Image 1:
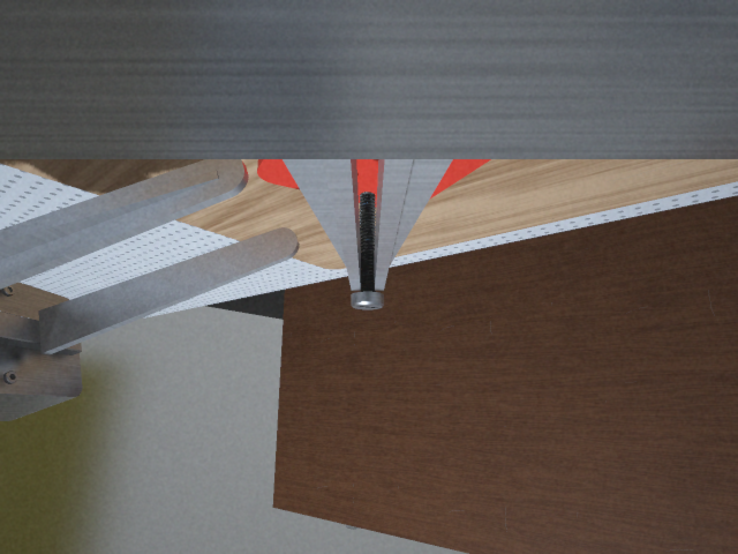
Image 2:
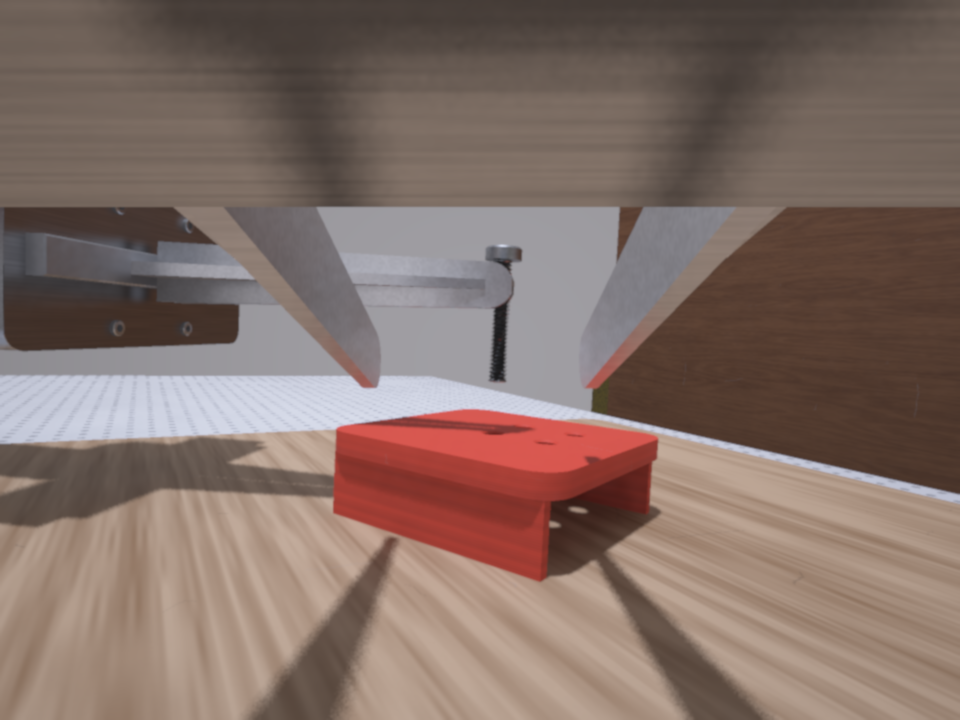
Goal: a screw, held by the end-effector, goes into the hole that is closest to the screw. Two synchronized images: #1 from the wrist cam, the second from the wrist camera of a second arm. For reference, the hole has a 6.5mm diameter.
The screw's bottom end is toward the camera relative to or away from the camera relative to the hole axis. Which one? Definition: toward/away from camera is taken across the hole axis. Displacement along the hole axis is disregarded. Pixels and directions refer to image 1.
away
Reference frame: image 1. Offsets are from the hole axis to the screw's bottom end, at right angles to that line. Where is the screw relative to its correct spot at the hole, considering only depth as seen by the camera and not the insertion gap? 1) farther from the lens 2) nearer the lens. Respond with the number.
1
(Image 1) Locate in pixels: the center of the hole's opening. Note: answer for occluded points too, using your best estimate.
(373, 153)
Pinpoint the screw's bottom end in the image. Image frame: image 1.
(367, 194)
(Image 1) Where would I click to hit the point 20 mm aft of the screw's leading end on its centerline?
(367, 246)
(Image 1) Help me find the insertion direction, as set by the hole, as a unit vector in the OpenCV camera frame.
[0.00, -0.96, 0.27]
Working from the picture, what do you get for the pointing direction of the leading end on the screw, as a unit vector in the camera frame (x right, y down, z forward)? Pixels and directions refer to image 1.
[0.00, -0.96, 0.27]
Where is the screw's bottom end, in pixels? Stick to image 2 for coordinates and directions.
(497, 381)
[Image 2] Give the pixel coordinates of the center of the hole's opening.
(492, 432)
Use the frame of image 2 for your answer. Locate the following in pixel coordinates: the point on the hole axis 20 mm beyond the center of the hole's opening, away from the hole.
(495, 370)
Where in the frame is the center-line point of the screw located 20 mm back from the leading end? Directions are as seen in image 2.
(500, 317)
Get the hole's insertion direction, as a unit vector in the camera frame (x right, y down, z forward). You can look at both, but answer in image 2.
[-0.05, 1.00, 0.05]
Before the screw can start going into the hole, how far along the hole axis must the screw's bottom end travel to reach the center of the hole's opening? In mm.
16.6 mm
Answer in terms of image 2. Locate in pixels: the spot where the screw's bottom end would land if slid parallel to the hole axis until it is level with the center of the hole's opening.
(494, 434)
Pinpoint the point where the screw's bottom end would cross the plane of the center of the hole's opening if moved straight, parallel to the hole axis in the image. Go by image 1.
(367, 154)
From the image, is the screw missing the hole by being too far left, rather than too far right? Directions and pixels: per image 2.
No
